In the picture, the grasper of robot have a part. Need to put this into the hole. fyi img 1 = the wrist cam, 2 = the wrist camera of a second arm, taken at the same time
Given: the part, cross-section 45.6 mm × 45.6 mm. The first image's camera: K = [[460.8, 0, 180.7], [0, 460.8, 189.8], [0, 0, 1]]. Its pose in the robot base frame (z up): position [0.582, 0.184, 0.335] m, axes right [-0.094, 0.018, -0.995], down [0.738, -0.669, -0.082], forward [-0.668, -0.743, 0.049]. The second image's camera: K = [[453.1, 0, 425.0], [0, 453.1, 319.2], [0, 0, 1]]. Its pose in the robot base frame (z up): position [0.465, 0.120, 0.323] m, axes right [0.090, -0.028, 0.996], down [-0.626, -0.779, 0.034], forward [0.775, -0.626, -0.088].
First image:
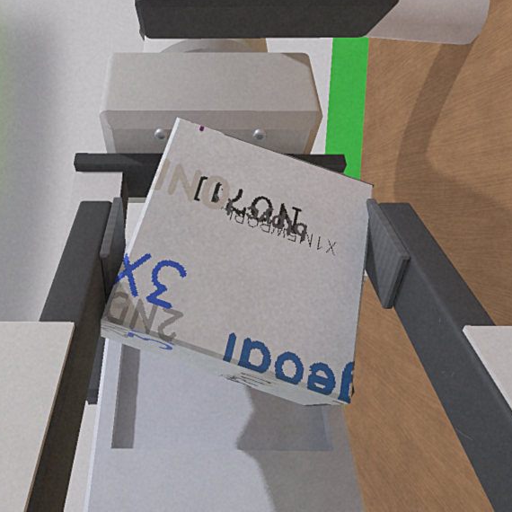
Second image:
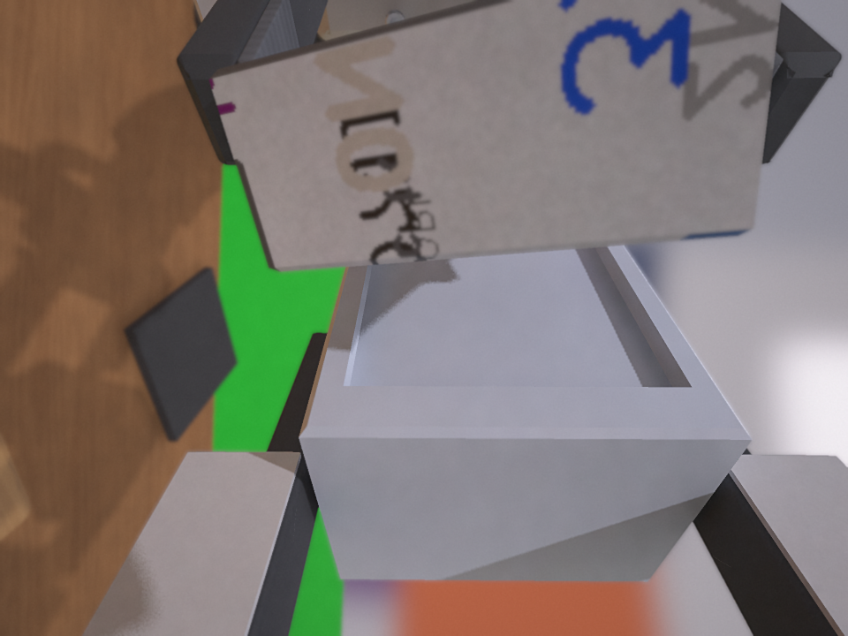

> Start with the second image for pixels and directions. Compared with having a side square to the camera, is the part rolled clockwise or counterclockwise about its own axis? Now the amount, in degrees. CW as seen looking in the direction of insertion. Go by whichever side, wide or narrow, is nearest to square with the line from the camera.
clockwise, 9°
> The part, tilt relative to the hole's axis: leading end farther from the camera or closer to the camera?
closer
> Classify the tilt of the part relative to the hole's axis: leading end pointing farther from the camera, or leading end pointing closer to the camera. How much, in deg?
closer, 14°
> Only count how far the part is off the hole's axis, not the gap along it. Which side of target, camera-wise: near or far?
Near.
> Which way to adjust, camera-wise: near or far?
Far.
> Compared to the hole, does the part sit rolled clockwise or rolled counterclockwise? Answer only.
clockwise
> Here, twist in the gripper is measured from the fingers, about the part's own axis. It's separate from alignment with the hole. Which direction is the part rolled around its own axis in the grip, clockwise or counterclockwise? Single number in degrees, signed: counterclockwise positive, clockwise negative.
-16
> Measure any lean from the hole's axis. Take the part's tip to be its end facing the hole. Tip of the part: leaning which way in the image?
Right
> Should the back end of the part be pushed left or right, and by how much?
Right, 12°
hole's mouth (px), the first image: (217, 342)
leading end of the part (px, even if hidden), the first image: (229, 272)
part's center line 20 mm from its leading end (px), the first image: (254, 243)
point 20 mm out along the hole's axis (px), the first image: (222, 303)
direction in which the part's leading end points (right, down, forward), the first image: [-0.15, 0.44, 0.89]
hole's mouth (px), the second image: (497, 287)
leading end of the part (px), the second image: (502, 209)
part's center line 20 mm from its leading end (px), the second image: (486, 43)
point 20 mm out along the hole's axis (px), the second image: (509, 178)
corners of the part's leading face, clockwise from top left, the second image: (280, 272), (405, 197), (654, 166), (738, 236)
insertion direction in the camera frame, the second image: [0.00, 0.78, 0.63]
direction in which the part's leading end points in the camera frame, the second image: [0.16, 0.91, 0.39]
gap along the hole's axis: 19.1 mm
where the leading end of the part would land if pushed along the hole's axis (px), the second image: (490, 317)
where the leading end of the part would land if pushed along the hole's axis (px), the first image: (224, 311)
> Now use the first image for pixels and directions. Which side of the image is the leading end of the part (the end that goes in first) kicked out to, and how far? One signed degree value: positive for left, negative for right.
12°
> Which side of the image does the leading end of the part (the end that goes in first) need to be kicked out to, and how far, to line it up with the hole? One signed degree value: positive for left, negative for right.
-12°
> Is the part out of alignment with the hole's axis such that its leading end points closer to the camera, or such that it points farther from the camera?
farther
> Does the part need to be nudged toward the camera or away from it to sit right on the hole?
Toward it
